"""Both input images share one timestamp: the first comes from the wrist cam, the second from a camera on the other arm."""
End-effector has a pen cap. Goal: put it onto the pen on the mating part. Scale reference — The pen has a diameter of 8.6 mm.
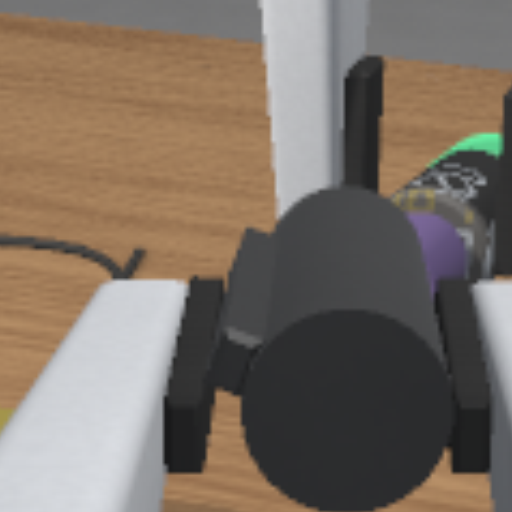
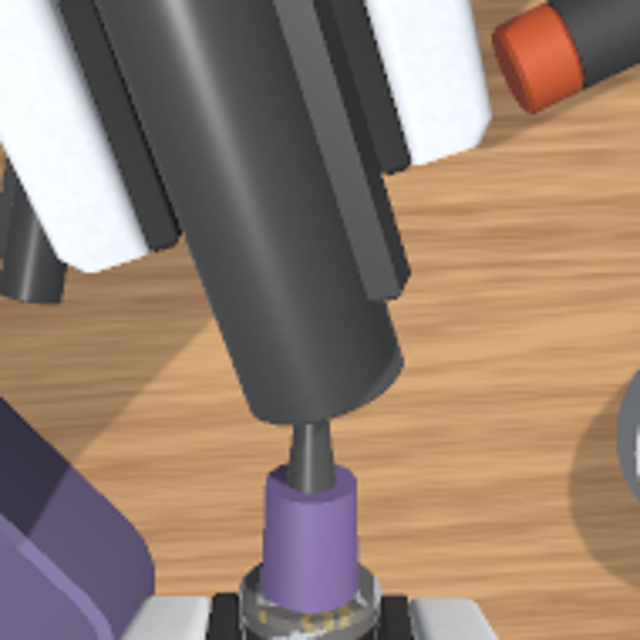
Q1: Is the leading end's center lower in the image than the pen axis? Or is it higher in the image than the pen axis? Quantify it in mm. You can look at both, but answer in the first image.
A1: 4.9 mm higher

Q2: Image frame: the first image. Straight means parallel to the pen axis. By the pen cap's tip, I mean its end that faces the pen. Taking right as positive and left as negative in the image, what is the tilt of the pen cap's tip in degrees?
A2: -18°
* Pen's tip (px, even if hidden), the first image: (367, 309)
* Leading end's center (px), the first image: (344, 262)
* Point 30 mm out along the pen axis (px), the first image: (231, 437)
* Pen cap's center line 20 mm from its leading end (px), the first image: (345, 342)
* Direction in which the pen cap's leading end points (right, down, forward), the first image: [-0.04, -0.11, 0.99]
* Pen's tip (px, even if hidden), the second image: (311, 406)
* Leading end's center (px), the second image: (327, 385)
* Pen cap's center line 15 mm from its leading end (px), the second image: (265, 206)
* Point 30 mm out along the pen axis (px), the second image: (315, 31)
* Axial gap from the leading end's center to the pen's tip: 4.1 mm
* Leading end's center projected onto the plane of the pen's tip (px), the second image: (326, 433)
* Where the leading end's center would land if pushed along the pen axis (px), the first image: (359, 250)
